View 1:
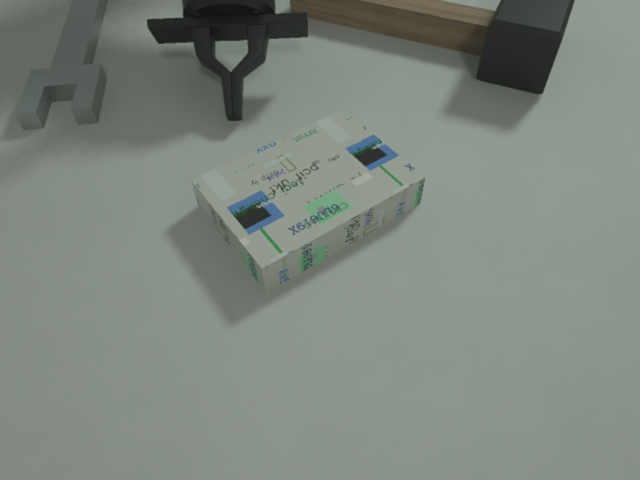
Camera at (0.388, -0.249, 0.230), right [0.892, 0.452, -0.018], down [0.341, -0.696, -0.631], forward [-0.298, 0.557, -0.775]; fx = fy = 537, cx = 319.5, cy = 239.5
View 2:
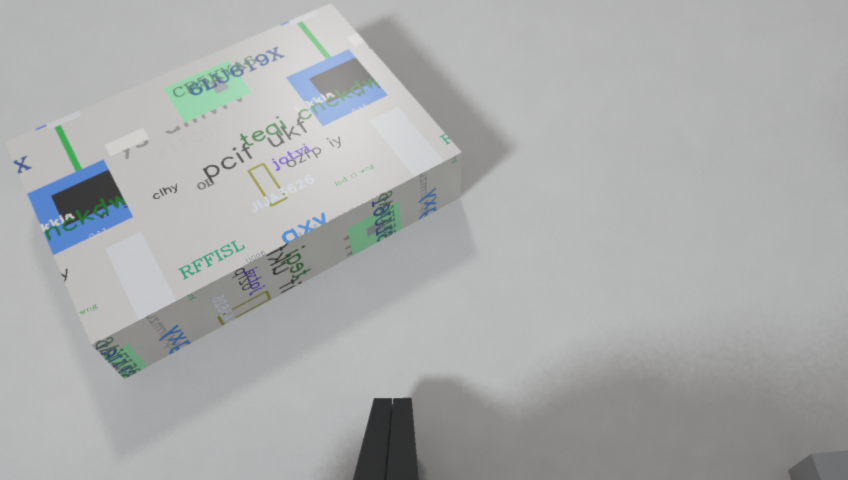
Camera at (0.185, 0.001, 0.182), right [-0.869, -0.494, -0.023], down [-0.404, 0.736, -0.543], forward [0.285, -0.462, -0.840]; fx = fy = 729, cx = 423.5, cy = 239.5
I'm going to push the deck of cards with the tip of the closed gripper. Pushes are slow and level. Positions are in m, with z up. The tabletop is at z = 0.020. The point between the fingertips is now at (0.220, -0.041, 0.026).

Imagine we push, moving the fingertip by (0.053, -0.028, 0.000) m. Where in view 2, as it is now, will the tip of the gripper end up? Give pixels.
(272, 230)

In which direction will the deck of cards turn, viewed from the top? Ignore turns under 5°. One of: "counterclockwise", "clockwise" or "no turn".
no turn

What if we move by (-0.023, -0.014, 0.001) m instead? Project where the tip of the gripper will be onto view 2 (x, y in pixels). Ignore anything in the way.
(518, 416)

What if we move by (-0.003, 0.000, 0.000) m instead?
(405, 428)

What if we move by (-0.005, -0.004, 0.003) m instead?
(421, 412)
